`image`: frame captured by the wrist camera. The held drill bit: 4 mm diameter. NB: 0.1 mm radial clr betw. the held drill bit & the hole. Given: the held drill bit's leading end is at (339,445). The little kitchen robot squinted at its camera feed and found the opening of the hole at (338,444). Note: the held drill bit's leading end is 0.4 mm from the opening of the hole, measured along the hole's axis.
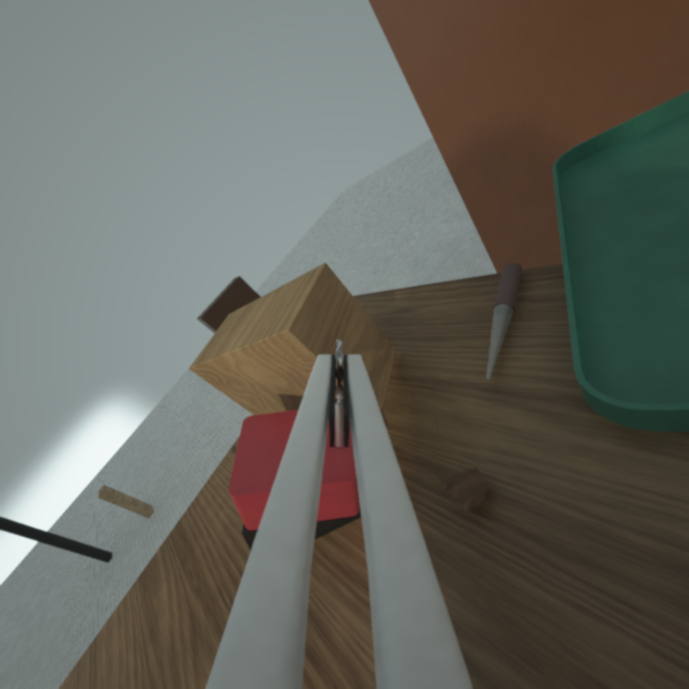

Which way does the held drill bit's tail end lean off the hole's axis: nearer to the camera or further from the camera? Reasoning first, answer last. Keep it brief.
If it were straight, the held drill bit would be seen about 38° from end-on
It's seen about 45° from end-on
Its tail end leans 45 - 38 = 7° further from the camera, so its leading end points nearer to the camera
Answer: Further
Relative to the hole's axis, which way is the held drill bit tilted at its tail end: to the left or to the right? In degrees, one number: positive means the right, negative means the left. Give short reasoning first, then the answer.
Leading end at (339,445)
50 mm back along its center line: (339,363)
If it were straight, that would be at (330,372)
The difference has a component of 9.7 px to the right
At about 2.21 px/mm, that's 9.7 / 2.21 = 4.4 mm
Its tail end leans asin(4.4 / 50) = 5° that way, so its leading end points to the left
Answer: 5
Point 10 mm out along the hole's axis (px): (337,432)
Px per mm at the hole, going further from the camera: 1.5
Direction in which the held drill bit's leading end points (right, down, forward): [0.00, 0.90, 0.44]
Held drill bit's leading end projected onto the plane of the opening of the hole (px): (339,445)
